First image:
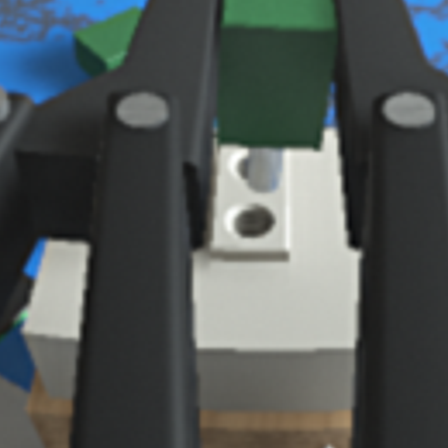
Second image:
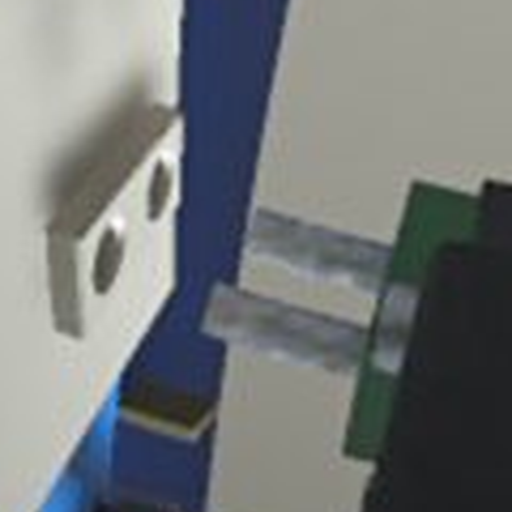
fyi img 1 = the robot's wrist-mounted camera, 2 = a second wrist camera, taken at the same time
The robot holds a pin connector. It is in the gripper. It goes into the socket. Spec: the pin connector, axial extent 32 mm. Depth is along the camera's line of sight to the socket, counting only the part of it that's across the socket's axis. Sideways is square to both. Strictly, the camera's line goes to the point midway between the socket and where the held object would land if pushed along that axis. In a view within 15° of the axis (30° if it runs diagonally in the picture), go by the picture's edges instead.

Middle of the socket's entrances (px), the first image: (251, 191)
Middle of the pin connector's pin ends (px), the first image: (263, 152)
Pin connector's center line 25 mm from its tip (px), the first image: (275, 14)
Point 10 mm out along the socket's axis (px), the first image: (249, 146)
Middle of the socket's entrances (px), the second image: (136, 219)
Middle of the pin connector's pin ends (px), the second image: (233, 267)
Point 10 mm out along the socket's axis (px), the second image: (245, 251)
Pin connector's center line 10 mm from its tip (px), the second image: (346, 301)
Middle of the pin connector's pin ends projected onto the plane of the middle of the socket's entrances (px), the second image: (135, 238)
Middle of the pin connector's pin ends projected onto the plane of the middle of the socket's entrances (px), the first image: (264, 193)
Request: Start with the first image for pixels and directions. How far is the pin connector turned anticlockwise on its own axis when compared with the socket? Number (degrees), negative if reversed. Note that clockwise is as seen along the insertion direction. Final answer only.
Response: 0
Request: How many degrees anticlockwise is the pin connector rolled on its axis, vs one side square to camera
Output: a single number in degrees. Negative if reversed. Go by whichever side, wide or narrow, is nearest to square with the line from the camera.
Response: 3
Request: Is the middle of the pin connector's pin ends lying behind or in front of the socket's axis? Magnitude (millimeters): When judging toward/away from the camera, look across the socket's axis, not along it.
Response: 0 mm
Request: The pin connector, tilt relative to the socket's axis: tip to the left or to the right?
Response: Left
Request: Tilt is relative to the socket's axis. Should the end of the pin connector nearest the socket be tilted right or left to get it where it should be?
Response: right
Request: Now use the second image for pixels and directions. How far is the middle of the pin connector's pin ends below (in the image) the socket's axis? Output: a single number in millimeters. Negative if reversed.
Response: 2
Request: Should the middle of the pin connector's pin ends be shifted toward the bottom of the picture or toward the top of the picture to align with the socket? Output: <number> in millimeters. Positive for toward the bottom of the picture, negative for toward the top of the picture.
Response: -2
